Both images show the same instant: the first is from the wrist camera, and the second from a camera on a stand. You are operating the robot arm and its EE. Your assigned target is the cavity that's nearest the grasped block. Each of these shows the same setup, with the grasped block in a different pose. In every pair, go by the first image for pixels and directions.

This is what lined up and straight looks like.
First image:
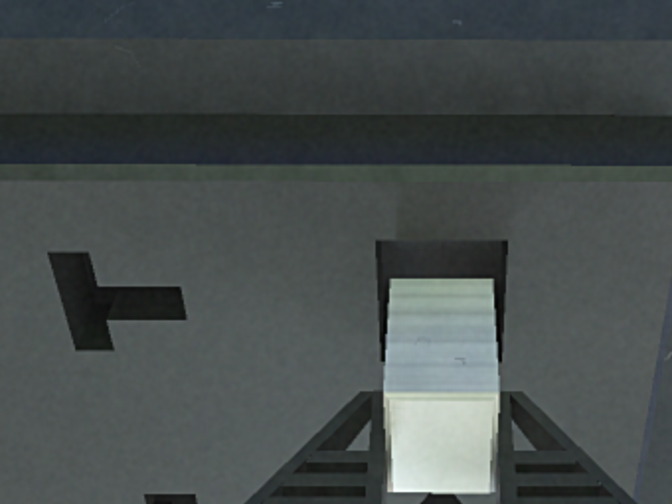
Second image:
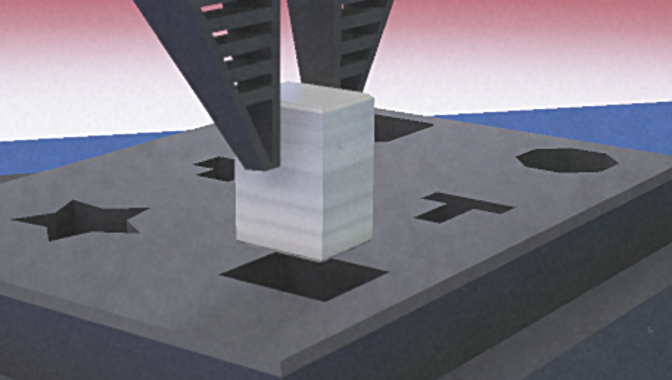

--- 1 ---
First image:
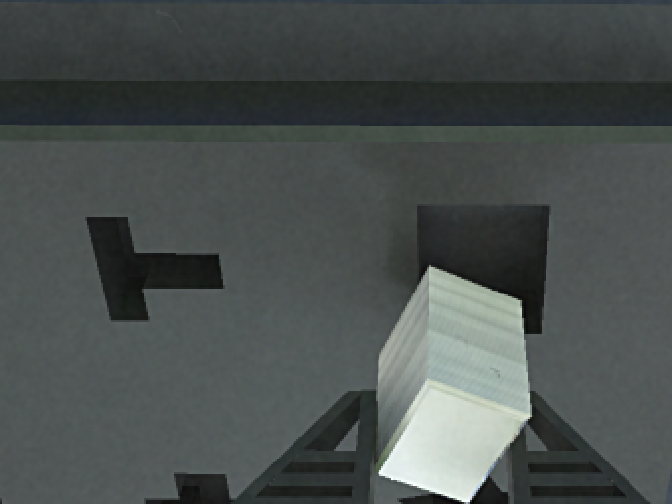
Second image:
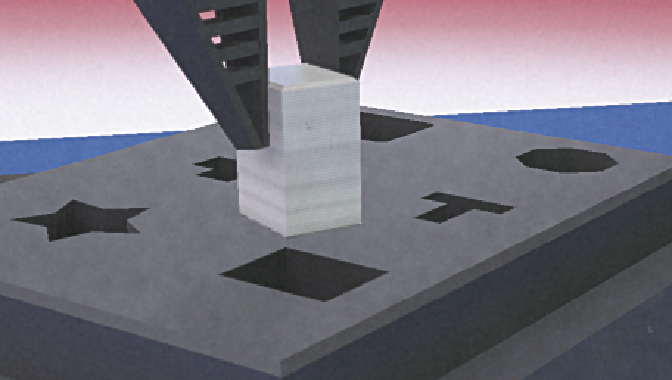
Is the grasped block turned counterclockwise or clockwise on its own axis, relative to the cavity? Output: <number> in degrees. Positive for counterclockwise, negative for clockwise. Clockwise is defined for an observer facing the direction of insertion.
-25
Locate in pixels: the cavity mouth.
(481, 272)
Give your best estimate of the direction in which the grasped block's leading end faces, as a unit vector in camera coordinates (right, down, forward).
[0.00, -0.66, 0.75]

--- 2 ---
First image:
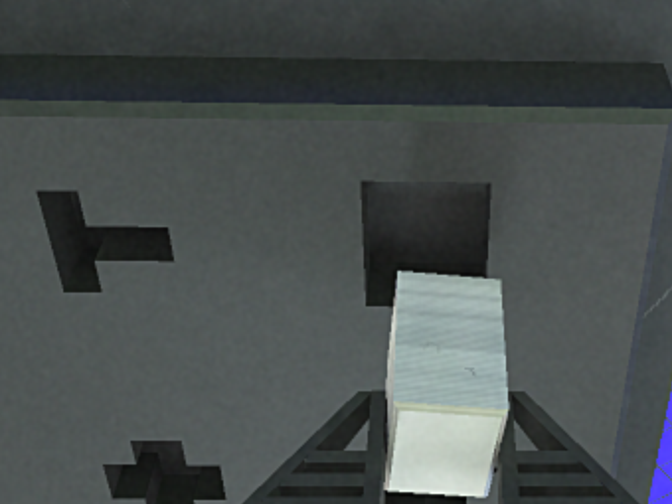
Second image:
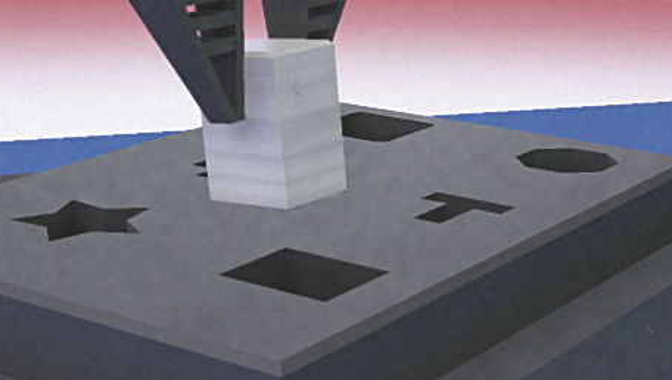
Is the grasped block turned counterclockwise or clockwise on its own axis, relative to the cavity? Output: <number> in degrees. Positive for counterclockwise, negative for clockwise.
-6
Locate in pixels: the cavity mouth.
(425, 247)
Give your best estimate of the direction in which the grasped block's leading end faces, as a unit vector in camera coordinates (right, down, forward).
[-0.01, -0.74, 0.67]

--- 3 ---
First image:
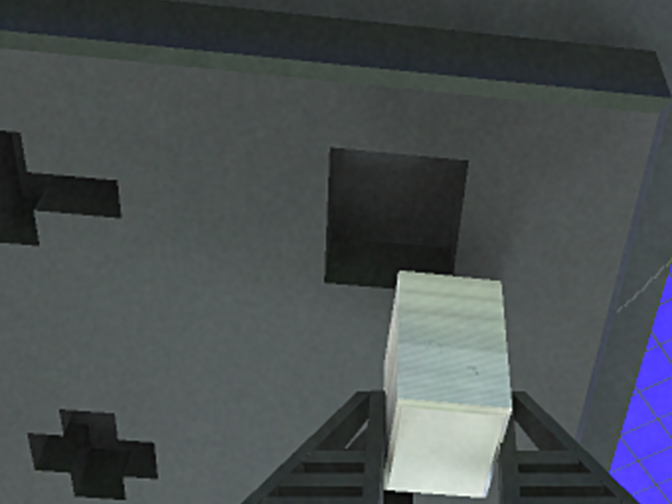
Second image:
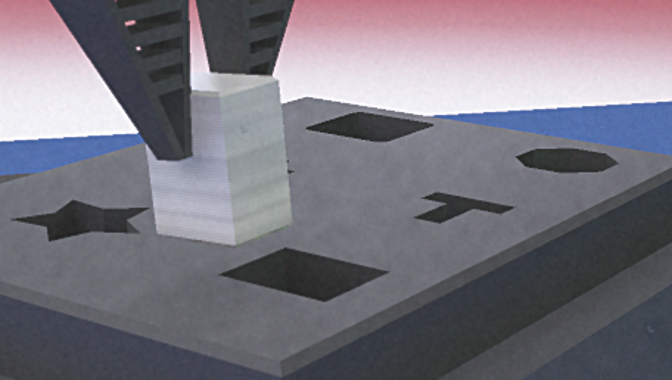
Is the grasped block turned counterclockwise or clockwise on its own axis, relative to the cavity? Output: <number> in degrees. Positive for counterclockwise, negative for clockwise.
-3
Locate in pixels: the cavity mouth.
(393, 224)
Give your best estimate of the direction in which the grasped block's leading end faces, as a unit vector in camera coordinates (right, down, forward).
[-0.02, -0.73, 0.69]

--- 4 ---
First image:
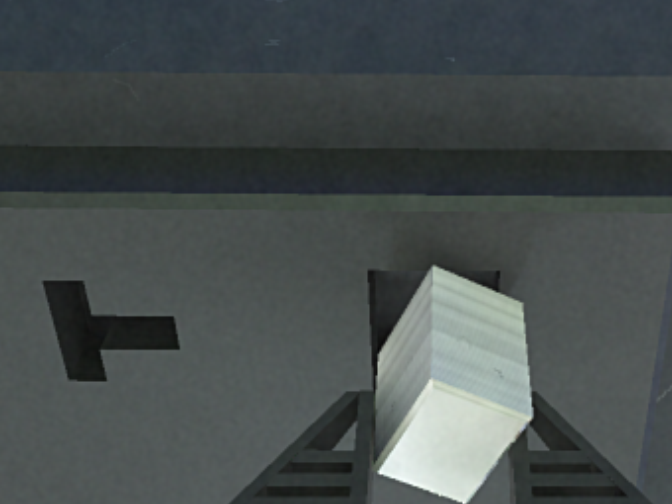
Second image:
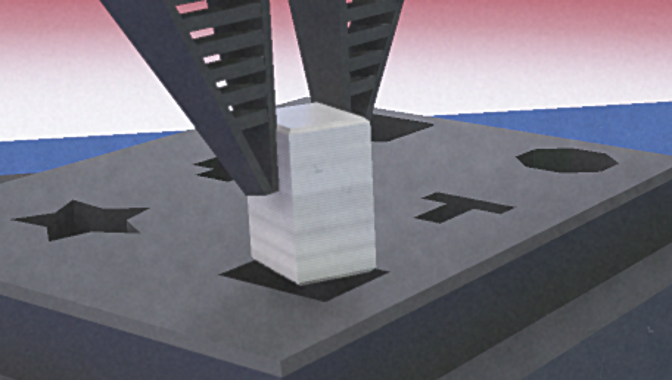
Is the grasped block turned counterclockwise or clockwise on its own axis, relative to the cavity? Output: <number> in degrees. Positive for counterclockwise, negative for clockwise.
-27
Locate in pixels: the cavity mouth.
(433, 335)
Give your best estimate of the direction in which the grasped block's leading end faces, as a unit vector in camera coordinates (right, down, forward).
[0.00, -0.66, 0.75]
